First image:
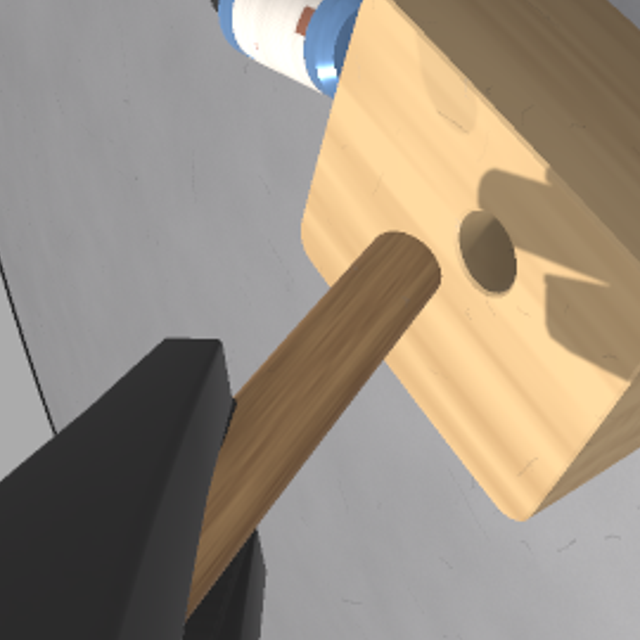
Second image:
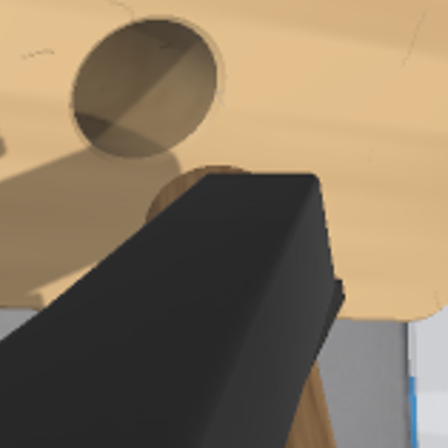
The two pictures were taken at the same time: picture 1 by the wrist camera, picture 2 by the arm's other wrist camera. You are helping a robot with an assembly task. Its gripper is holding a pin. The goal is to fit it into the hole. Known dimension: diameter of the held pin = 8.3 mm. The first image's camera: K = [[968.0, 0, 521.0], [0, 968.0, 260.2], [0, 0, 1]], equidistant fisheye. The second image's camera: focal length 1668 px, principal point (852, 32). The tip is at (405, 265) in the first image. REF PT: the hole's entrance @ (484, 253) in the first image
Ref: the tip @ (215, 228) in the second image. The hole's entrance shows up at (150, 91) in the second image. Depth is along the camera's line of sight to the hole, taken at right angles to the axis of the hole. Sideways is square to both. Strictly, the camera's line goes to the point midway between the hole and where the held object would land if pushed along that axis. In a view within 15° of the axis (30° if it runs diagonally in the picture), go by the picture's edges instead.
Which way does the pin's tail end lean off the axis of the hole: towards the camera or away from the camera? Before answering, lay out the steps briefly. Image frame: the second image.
Tip at (215, 228)
10 mm back along its center line: (222, 286)
If it were straight, that would be at (297, 290)
The difference has a component of 50.5 px towards the camera
At about 13.64 px/mm, that's 50.5 / 13.64 = 3.7 mm
Its tail end leans asin(3.7 / 10) = 22° that way, so its tip points away from the camera
Answer: towards
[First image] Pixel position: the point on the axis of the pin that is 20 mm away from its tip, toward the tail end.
(302, 389)
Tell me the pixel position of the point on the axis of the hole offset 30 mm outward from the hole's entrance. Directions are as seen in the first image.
(257, 342)
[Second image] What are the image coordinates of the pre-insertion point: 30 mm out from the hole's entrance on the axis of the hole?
(391, 260)
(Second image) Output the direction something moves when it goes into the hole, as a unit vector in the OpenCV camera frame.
[-0.72, -0.30, 0.63]
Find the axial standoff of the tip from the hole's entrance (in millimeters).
13.4
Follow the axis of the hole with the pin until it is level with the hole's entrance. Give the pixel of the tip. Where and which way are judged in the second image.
(121, 155)
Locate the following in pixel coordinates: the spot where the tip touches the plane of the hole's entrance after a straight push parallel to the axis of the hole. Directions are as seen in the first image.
(500, 229)
